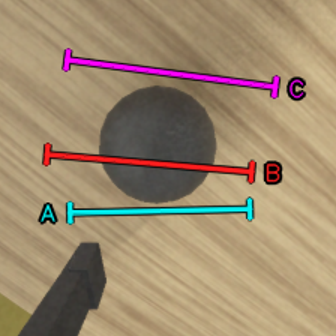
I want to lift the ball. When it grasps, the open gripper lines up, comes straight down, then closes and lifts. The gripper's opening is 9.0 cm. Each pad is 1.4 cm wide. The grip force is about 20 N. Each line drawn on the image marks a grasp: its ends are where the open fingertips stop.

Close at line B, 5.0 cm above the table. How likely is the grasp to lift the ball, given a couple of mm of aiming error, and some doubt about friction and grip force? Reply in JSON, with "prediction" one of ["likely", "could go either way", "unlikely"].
{"prediction": "unlikely"}
